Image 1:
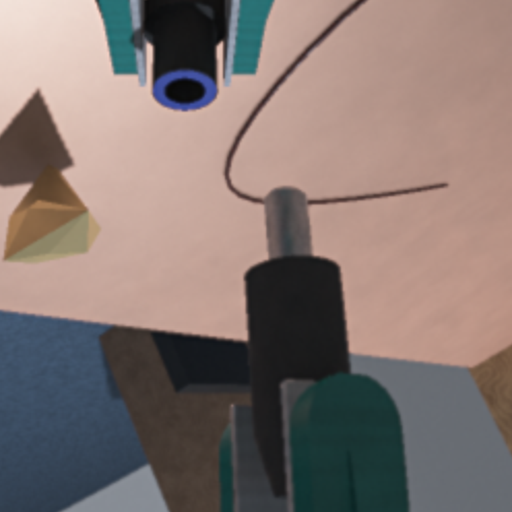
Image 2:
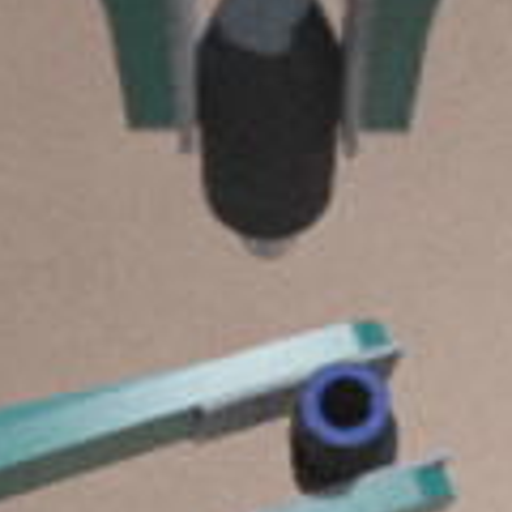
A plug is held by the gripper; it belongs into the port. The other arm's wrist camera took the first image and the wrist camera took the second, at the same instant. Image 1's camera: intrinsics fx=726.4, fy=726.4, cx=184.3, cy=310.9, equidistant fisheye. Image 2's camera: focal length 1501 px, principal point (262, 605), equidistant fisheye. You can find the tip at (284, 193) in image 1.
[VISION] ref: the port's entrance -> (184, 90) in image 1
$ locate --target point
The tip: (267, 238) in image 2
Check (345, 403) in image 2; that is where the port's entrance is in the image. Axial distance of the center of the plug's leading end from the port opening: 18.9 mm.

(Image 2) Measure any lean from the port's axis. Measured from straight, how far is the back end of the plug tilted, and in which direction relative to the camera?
3°, away from the camera
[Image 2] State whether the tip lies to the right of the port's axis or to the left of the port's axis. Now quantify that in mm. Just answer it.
Left, 7.2 mm
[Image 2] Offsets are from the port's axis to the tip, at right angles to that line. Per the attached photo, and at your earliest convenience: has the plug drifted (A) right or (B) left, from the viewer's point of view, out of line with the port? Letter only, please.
B
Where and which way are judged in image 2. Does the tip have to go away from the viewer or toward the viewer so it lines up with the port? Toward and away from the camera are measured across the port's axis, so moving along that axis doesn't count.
Toward
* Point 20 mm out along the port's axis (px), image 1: (184, 212)
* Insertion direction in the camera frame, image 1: [0.00, -0.93, 0.37]
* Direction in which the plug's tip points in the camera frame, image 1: [-0.03, -0.95, 0.32]
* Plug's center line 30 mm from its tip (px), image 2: (269, 65)
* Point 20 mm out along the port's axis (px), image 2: (348, 337)
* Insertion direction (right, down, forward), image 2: [0.04, 0.17, 0.98]
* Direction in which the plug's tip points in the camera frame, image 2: [0.00, 0.22, 0.98]
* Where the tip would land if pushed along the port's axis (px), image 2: (274, 309)
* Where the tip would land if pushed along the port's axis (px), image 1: (275, 78)
